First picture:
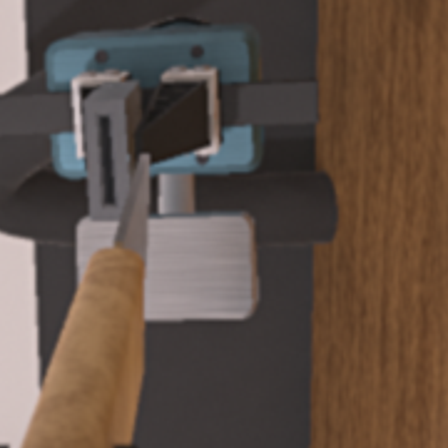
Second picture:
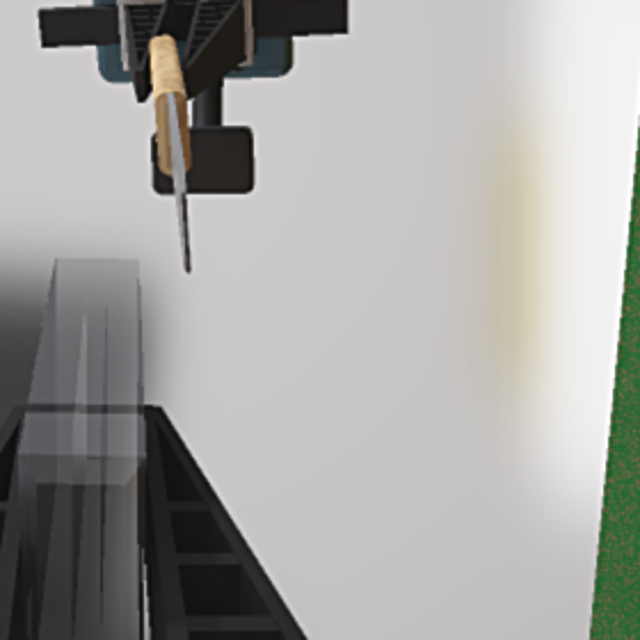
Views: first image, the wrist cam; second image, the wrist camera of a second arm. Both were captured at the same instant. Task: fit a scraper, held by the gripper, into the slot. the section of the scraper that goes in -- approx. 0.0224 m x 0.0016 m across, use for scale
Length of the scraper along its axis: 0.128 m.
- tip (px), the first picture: (146, 199)
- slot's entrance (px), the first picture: (107, 161)
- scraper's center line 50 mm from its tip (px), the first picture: (123, 290)
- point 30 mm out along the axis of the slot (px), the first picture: (92, 184)
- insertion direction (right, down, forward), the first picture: [0.12, -0.17, 0.98]
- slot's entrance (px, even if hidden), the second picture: (96, 372)
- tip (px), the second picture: (186, 233)
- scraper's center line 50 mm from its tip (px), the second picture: (175, 149)
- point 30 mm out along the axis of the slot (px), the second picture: (102, 283)
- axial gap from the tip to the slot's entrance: 63.0 mm
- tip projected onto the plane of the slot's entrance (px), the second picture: (214, 395)
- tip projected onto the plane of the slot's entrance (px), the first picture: (166, 147)
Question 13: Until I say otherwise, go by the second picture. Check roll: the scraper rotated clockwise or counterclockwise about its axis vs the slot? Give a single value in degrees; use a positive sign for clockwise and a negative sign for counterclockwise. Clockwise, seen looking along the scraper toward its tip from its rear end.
5
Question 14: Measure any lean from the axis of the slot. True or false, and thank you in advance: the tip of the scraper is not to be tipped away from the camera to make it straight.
True
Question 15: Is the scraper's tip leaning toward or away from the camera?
It's leaning away from the camera.
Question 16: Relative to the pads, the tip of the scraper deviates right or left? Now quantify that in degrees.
right, 8 degrees
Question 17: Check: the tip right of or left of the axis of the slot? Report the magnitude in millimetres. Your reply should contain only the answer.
right, 15.2 mm
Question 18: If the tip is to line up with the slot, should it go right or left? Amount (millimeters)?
left, 15.2 mm
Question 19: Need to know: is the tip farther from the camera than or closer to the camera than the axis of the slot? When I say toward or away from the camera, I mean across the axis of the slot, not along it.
farther
